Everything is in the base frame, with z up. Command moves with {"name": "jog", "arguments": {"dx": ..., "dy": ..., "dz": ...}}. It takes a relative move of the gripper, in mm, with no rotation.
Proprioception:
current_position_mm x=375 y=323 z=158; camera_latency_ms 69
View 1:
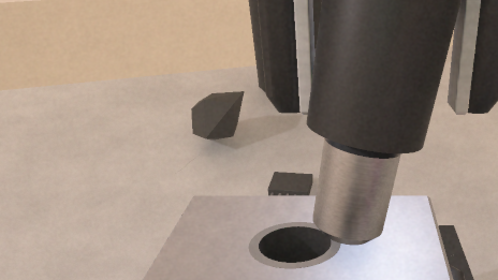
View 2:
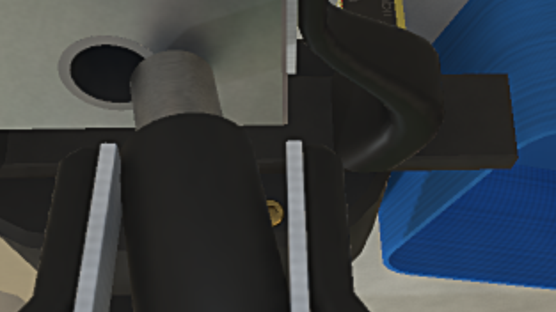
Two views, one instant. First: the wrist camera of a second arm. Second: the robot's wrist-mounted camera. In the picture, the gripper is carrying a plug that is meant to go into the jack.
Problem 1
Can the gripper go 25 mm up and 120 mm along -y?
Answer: {"name": "jog", "arguments": {"dx": 0, "dy": -120, "dz": 25}}
